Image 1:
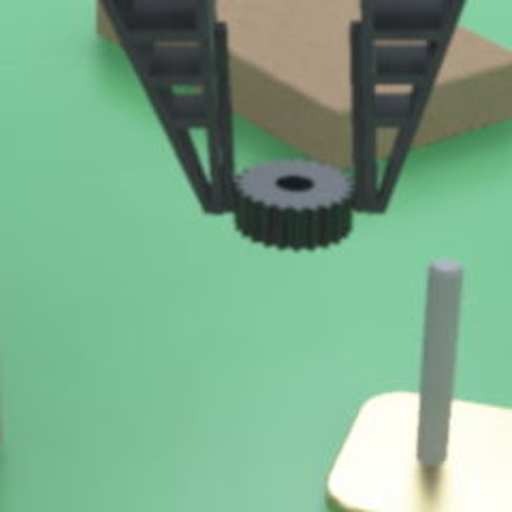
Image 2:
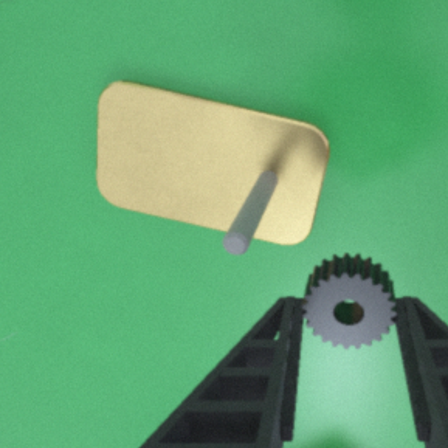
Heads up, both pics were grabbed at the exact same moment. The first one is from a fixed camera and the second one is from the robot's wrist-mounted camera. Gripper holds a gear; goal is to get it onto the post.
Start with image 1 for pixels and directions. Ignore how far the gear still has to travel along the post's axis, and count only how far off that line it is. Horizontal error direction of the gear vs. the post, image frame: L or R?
L
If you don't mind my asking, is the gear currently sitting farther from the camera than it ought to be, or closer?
farther
